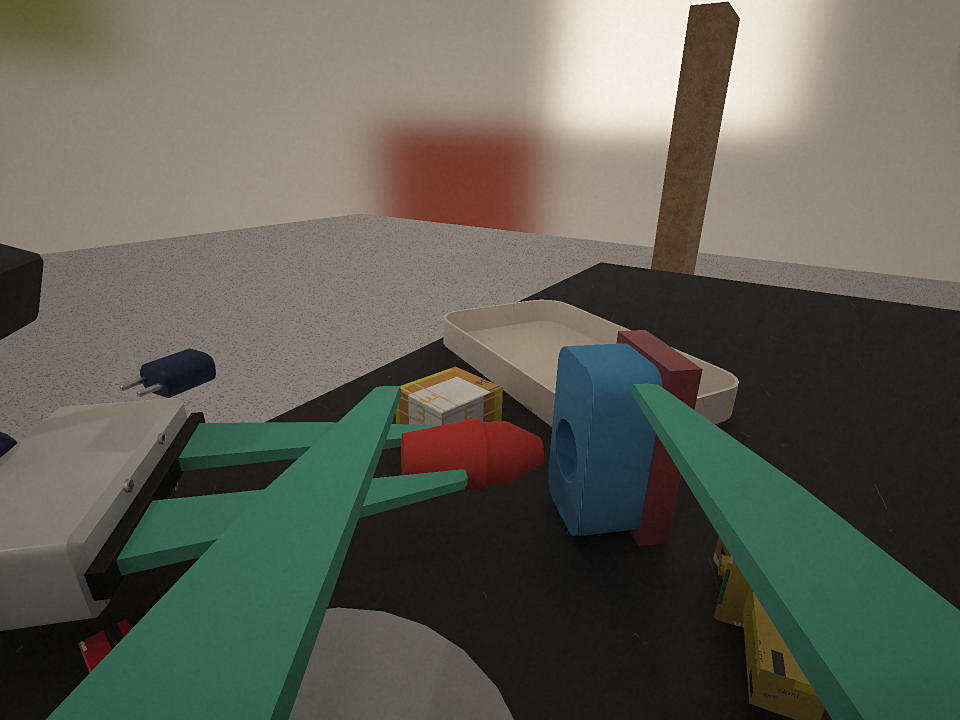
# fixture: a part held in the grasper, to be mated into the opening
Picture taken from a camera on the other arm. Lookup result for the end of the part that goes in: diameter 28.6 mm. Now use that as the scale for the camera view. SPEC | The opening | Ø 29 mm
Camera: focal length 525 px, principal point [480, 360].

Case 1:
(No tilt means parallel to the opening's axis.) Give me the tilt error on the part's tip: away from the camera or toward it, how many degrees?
Away from the camera, 2°
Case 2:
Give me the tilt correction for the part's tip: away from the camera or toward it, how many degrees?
Toward the camera, 2°
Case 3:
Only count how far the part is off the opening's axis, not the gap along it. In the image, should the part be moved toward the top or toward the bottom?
Bottom
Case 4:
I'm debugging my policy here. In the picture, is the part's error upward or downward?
Upward
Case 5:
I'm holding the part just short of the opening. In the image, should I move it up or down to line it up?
down
